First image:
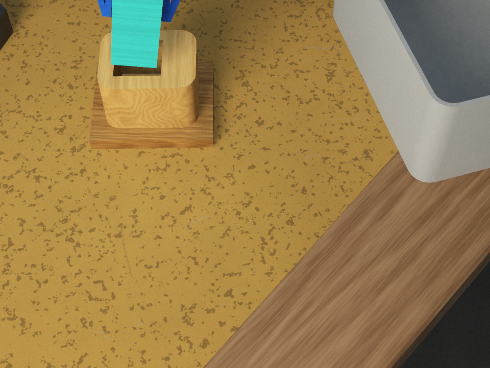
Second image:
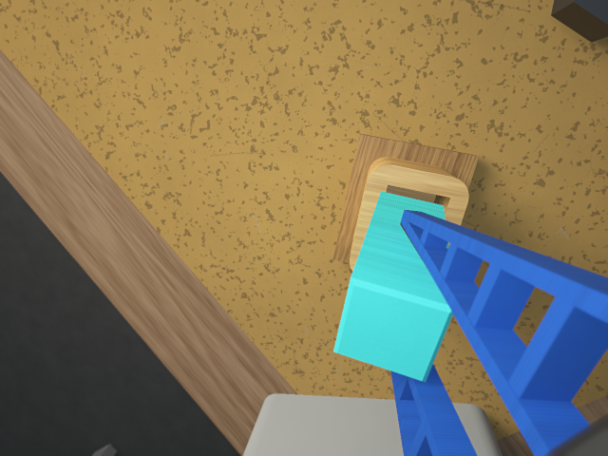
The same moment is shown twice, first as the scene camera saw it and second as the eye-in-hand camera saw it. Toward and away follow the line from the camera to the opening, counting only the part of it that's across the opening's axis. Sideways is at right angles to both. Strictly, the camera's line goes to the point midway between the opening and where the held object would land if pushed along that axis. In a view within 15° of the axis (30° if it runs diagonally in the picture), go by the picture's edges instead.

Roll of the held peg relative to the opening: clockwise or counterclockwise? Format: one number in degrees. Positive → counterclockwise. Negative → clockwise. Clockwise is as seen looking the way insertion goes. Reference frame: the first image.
0.0
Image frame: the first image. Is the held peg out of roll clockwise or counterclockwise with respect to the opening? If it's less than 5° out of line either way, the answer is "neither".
neither
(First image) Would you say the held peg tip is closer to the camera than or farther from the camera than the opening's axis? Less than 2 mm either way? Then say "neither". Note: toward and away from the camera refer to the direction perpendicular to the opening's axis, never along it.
Closer
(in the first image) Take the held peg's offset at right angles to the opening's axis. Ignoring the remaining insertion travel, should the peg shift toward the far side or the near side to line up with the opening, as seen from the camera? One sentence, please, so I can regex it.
It should shift toward the far side.
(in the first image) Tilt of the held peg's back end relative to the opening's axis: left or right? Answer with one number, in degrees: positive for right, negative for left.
7.5
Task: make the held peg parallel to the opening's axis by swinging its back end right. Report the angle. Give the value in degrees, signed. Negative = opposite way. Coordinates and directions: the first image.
-7.5
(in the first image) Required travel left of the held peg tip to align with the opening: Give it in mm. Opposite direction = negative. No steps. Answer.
-1.1
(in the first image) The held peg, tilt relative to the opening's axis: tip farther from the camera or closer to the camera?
Farther
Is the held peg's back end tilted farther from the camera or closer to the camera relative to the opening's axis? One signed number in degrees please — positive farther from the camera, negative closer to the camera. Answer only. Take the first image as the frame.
-6.6
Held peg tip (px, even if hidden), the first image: (134, 49)
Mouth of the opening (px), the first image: (138, 57)
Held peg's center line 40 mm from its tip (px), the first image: (137, 1)
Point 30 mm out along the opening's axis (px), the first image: (132, 19)
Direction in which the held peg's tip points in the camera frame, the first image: [-0.15, 0.47, 0.87]
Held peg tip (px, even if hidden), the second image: (403, 224)
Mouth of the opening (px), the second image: (410, 220)
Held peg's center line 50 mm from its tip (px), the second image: (394, 291)
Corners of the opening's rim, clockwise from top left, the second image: (387, 184), (450, 197), (432, 254), (373, 241)
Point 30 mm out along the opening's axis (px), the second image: (418, 242)
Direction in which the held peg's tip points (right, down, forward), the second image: [0.29, -0.40, 0.87]
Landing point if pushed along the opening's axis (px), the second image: (401, 217)
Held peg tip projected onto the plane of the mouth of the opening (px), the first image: (137, 63)
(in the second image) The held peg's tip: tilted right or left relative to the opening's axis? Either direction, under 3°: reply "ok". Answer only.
Right
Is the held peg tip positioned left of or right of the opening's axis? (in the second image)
Left
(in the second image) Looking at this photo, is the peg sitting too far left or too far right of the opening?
It's sitting too far left.
